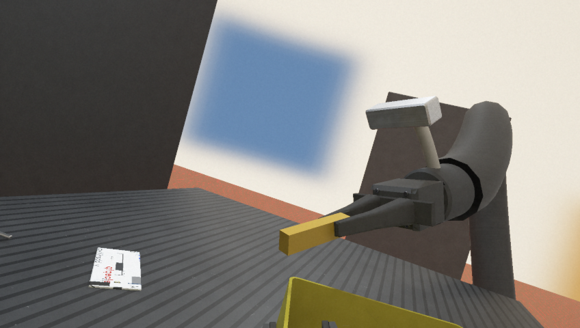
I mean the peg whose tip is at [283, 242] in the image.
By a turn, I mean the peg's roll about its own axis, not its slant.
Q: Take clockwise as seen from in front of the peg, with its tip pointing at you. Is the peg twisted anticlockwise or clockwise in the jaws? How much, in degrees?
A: clockwise, 11°

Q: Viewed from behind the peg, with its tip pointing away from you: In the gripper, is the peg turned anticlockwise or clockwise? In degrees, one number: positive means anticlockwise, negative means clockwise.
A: +11
